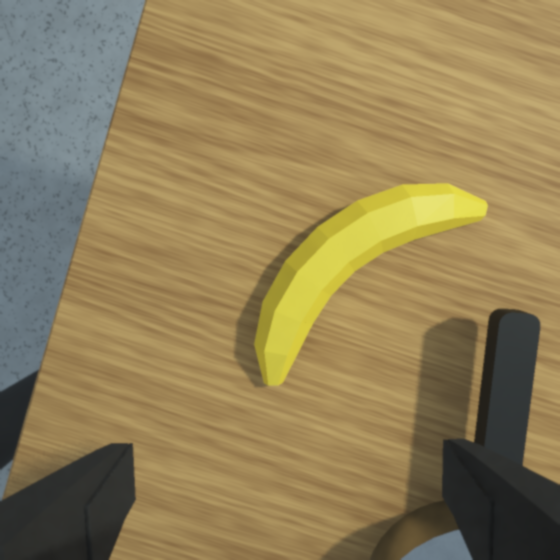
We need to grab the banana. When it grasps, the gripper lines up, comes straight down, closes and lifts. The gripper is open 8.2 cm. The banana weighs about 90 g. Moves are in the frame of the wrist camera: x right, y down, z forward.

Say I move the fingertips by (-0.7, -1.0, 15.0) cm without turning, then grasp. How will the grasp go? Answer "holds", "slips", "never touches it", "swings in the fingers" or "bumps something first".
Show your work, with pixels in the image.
Open fingertips: (199, 353) and (344, 351)
Their height above the table: 2.1 cm
Way in: clear.
The fingers overlap it by 0.4 cm from their tips.
They meet a corner or a slope.
That's too steep for friction to hold.
Answer: slips
